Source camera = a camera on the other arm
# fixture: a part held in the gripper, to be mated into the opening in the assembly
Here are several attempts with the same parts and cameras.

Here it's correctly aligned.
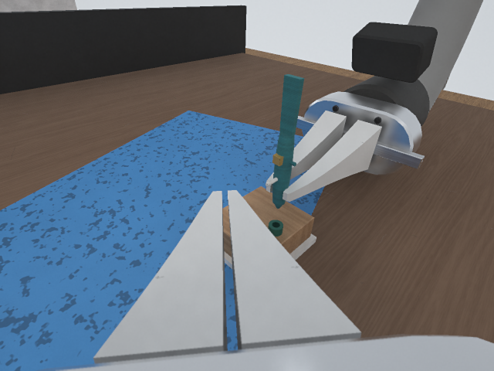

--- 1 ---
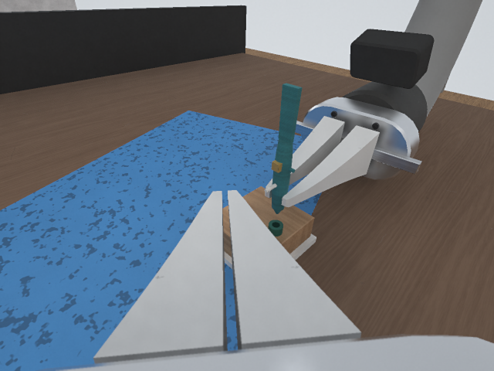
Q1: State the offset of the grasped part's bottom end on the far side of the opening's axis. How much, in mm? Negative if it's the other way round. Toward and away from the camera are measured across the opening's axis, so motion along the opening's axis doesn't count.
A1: 0
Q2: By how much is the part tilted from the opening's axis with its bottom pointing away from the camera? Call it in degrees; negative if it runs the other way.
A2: -0.3
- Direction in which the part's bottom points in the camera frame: [-0.03, 0.82, 0.58]

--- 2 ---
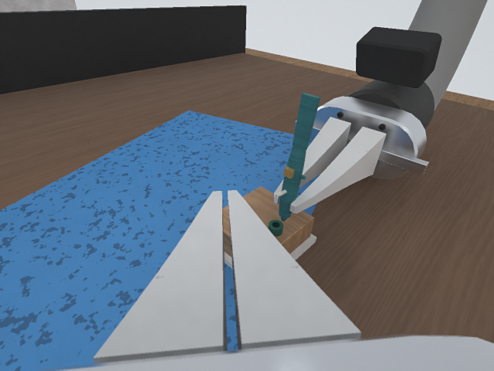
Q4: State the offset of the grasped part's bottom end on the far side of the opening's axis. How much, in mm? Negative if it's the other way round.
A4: 0
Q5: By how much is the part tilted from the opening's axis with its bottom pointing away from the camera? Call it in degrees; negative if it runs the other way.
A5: -5.7
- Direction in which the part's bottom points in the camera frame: [-0.11, 0.85, 0.51]

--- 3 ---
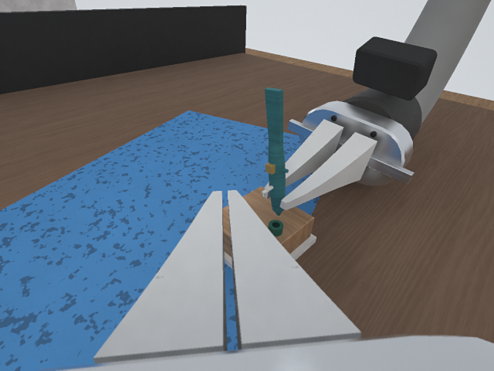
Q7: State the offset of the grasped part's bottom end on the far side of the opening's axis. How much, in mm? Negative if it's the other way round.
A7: +1
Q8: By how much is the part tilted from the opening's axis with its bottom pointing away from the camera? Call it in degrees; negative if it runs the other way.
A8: -1.6
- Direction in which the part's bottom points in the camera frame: [0.09, 0.84, 0.54]

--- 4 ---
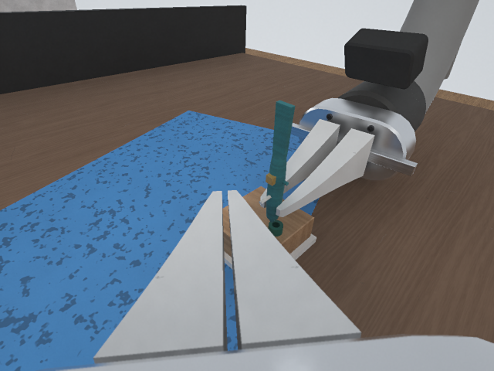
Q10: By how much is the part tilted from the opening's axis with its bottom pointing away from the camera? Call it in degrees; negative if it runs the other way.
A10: +2.1
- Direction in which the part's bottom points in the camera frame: [-0.03, 0.79, 0.61]

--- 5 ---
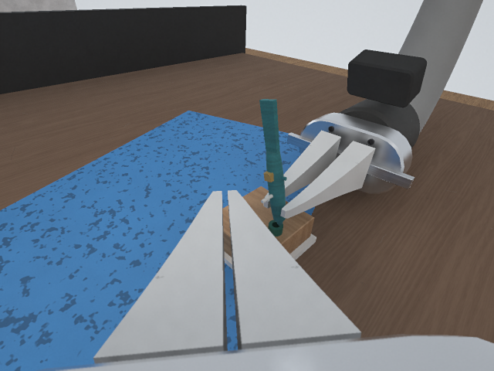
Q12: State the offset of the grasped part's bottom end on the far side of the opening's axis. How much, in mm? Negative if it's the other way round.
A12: -2
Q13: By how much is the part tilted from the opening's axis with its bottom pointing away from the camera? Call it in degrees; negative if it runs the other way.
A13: -7.1
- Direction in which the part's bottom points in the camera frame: [0.13, 0.88, 0.45]

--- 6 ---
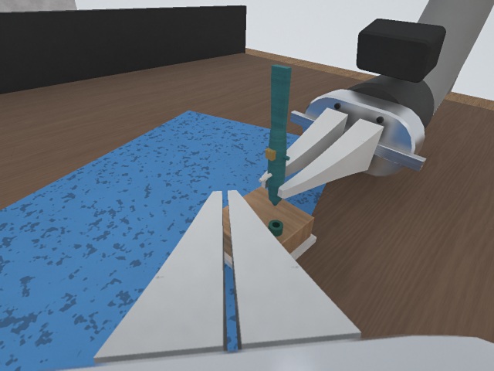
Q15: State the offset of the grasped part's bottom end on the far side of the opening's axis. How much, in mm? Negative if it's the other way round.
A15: -3
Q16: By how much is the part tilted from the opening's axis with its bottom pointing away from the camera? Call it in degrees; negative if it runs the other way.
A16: -0.3
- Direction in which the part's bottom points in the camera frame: [0.02, 0.82, 0.57]

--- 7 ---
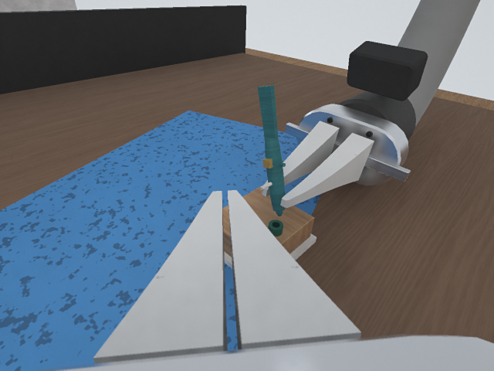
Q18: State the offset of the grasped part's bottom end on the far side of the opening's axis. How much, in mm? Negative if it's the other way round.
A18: 0
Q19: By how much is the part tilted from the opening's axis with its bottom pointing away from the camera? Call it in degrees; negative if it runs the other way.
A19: -13.2
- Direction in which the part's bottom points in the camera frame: [0.14, 0.93, 0.35]
